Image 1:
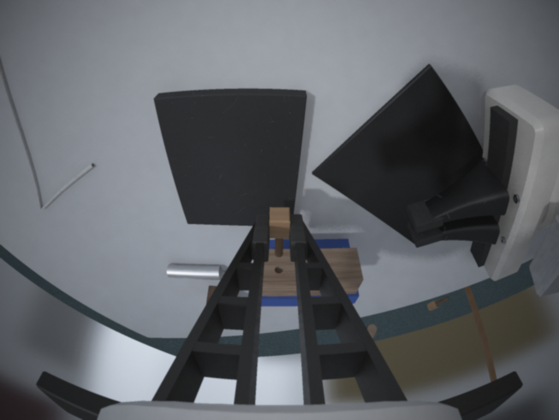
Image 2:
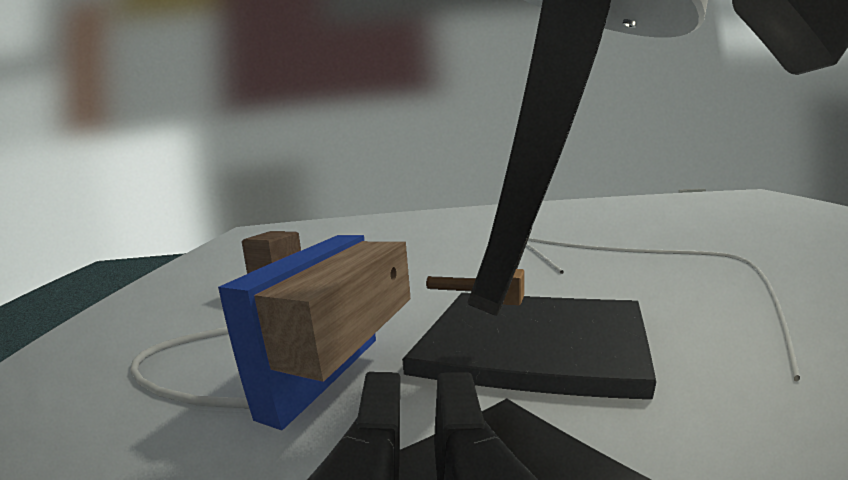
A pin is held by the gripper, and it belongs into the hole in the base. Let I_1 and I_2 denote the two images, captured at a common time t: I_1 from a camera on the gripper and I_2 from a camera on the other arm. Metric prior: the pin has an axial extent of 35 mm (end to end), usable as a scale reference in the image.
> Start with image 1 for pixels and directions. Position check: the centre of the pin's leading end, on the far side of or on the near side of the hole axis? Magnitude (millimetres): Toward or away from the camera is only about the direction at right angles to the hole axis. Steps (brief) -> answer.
Image 1: leading end at (278, 253), hole at (278, 269)
Image 2: leading end at (428, 282), hole at (393, 274)
Let g be the gap along the axis, d the offset away from image 1's camera, and s the offset to the right in image 1
s ≈ 0.0 mm
In image 1 it looks 9.3 mm out along the axis: 0.5 g + 0.86 d = 9.3
In image 2 it looks 13.0 mm out along the axis: 0.91 g + 0.13 d - 0.39 s = 13.0
Solving: g = 13.9 mm, d = 2.7 mm
Final answer: 2.7 mm to the far side
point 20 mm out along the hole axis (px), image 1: (278, 251)
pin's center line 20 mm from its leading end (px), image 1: (279, 232)
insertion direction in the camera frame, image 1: [0.00, 0.69, 0.73]
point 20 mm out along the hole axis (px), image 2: (443, 276)
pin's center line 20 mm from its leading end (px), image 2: (481, 285)
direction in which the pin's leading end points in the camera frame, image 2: [-0.92, -0.01, 0.39]
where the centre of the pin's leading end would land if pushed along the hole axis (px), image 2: (394, 280)
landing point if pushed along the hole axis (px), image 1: (278, 266)

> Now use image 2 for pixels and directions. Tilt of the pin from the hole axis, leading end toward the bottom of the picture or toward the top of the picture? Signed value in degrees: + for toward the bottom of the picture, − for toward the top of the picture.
0
